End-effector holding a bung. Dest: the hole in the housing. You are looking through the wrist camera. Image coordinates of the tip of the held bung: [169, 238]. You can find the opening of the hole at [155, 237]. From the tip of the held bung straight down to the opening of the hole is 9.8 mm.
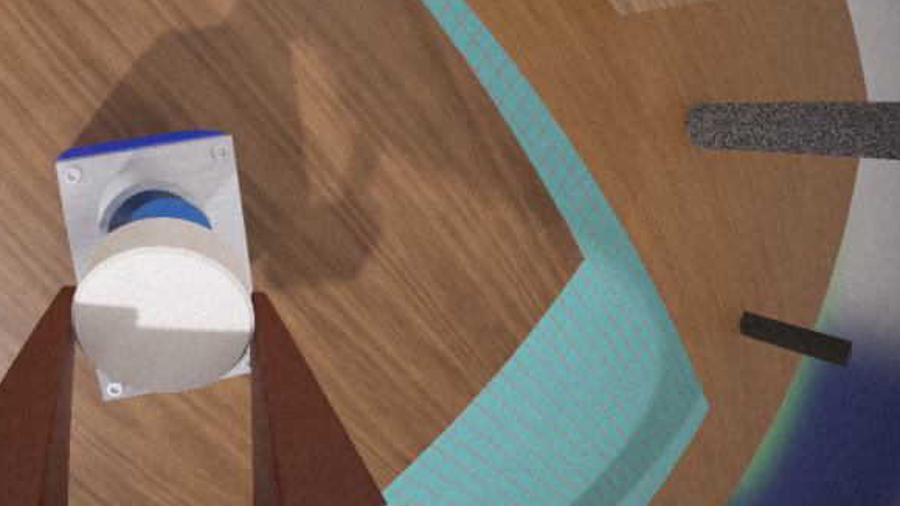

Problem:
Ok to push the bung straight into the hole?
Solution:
No. Swing the bung's rear end 8.9° to the right and 15.0° toward the top of the picture, pivoting on its tip. Move the bung 2.8 mm to the left and 1.5 mm toward the bottom of the picture. Then guide it straight in.
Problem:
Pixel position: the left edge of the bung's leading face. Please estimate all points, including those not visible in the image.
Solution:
[124, 236]
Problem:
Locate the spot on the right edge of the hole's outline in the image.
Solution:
[202, 235]
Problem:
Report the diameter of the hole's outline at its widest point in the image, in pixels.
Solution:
95 px
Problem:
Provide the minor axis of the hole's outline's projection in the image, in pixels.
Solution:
92 px
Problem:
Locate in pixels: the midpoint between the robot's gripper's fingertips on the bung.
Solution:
[163, 295]
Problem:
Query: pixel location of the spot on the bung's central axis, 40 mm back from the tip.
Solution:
[162, 326]
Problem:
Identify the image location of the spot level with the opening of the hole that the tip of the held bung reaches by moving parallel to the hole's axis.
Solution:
[164, 231]
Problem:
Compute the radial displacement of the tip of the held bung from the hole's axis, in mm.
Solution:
3.2 mm
